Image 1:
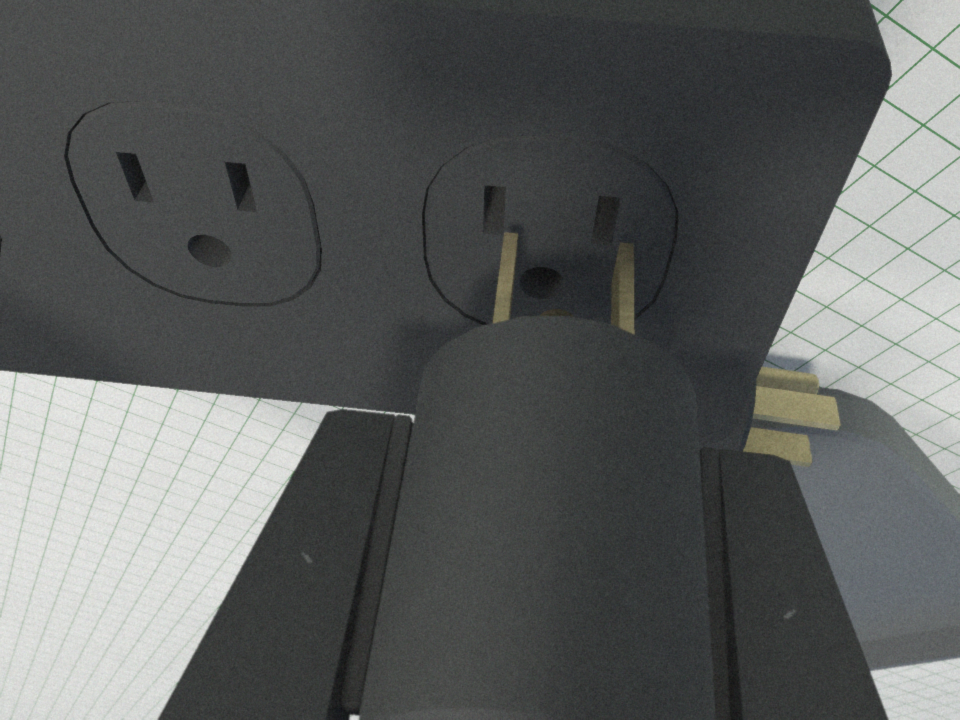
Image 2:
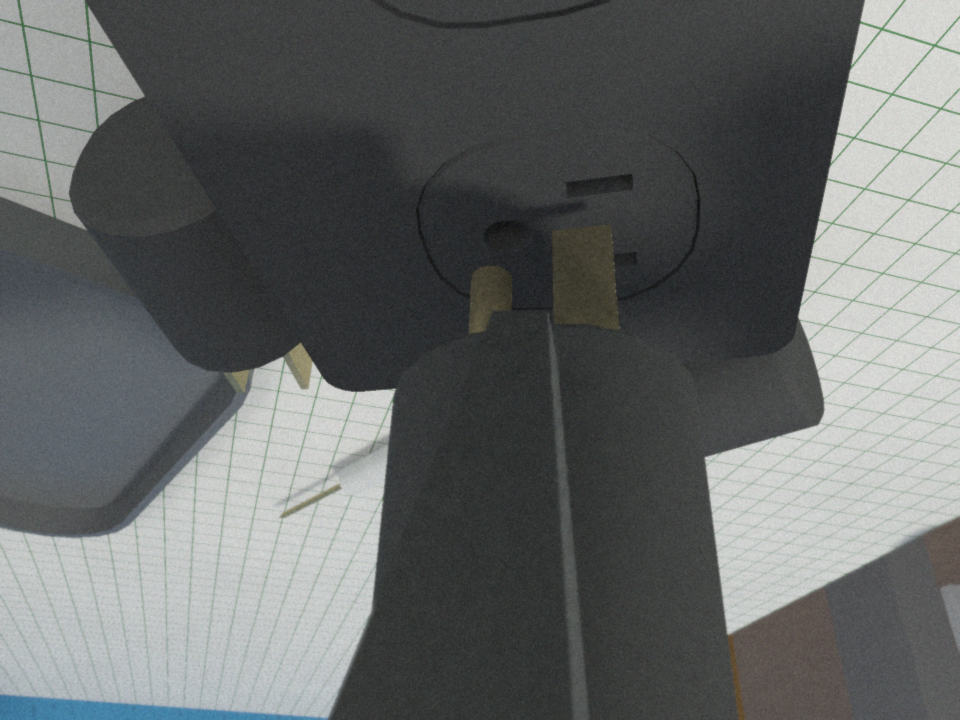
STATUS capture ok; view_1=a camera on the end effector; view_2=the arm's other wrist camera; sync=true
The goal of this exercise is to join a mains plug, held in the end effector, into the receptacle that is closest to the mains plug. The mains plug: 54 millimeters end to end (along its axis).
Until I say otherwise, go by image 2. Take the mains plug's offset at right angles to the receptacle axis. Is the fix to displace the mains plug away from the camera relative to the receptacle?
No
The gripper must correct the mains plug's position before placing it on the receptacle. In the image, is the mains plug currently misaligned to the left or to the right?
To the left
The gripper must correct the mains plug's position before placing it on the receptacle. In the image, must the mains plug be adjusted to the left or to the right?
To the right
